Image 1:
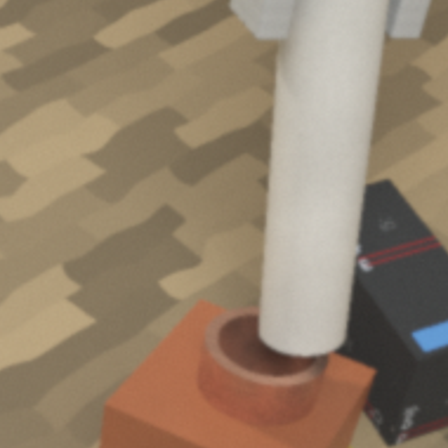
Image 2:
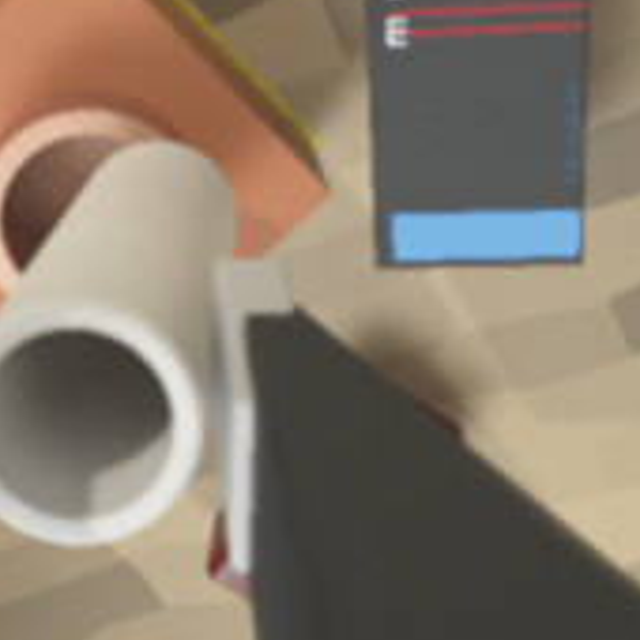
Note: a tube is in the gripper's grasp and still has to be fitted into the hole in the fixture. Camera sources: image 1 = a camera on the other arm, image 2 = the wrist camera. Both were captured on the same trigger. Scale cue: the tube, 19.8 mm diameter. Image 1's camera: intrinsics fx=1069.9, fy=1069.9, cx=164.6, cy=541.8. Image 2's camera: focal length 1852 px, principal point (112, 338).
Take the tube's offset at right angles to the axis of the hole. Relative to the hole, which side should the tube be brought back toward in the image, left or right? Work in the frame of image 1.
Left
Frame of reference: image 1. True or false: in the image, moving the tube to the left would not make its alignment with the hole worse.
True
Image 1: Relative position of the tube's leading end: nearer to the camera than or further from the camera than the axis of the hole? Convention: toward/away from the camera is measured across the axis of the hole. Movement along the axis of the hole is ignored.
further
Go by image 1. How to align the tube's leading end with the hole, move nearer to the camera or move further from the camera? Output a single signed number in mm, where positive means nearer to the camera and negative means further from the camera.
+5.5
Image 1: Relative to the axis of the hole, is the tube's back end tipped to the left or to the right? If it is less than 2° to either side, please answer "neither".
left
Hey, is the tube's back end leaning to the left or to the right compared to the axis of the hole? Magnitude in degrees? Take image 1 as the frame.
left, 8.6°
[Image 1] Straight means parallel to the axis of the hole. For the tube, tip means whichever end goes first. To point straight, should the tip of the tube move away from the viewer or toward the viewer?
away
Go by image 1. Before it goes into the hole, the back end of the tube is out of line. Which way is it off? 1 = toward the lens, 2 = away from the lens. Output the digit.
2
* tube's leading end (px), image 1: (301, 332)
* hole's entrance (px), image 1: (267, 344)
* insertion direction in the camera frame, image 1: [-0.13, 0.67, 0.73]
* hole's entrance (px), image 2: (89, 222)
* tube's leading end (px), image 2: (159, 219)
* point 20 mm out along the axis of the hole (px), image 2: (87, 273)
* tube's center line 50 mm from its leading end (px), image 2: (124, 304)
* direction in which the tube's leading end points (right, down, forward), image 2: [0.09, -0.23, 0.97]
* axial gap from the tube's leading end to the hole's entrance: 1.7 mm
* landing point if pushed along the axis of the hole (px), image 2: (158, 215)
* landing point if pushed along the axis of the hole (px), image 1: (300, 338)
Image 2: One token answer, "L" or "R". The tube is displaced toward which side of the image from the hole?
R
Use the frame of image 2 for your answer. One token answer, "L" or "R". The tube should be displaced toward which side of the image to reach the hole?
L
